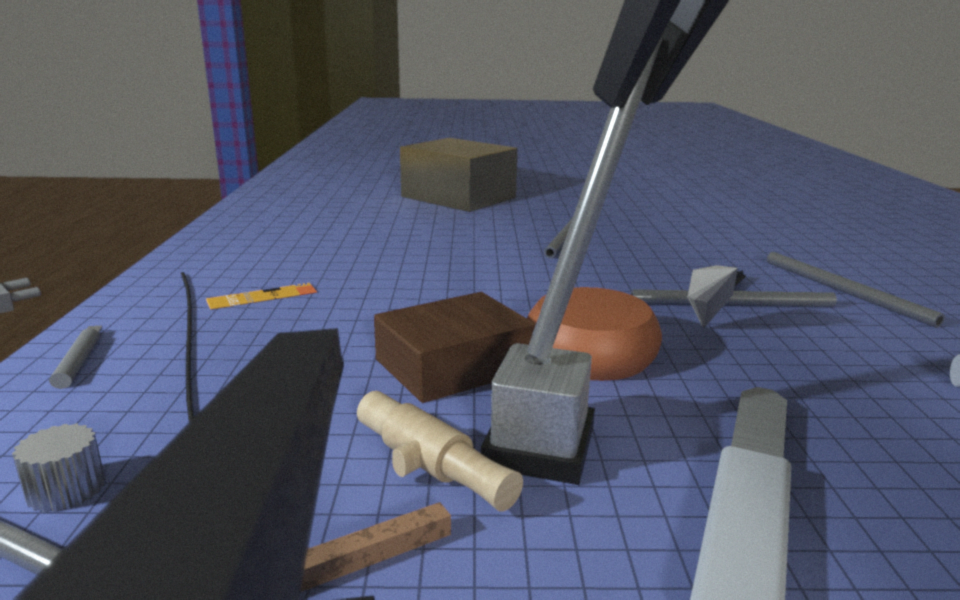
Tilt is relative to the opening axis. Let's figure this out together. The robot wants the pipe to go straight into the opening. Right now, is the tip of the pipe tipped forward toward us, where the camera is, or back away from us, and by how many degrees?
Forward toward us, 9 degrees.

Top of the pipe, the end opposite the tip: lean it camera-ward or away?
Camera-ward

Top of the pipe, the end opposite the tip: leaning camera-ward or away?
Away

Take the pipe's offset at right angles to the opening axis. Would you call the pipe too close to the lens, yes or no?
Yes

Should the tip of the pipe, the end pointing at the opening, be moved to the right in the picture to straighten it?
Yes
